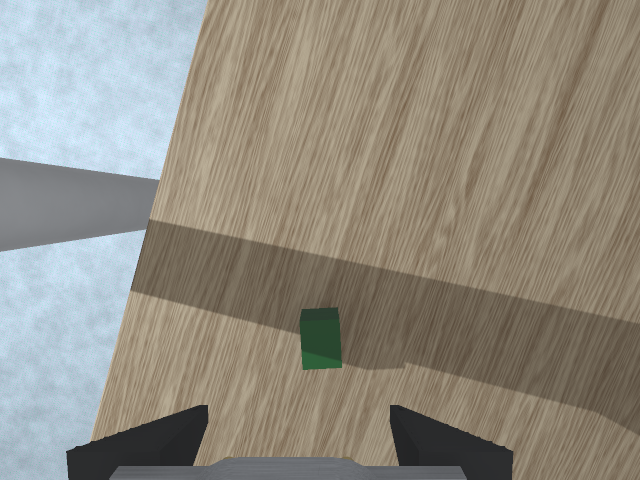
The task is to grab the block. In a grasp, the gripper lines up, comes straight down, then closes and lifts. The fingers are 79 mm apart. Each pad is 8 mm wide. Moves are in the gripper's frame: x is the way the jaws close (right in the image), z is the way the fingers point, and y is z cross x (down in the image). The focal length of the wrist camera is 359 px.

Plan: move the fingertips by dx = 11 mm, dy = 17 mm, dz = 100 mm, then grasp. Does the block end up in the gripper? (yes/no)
no

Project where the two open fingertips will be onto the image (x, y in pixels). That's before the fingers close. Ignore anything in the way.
(267, 354) and (377, 354)

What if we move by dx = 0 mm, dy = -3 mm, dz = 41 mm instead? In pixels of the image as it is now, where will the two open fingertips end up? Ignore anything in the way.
(231, 365) and (375, 365)

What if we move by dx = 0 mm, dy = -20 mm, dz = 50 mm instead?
(234, 329) and (373, 329)

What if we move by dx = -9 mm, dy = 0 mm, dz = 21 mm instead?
(203, 388) and (364, 388)

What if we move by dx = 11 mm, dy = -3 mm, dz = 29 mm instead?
(247, 375) and (400, 375)

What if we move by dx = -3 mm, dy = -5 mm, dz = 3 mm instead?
(202, 399) and (381, 399)

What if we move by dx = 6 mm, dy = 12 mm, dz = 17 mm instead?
(233, 416) and (395, 416)

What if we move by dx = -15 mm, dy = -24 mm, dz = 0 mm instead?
(170, 359) and (355, 359)

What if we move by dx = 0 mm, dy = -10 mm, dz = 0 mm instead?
(207, 390) and (390, 390)
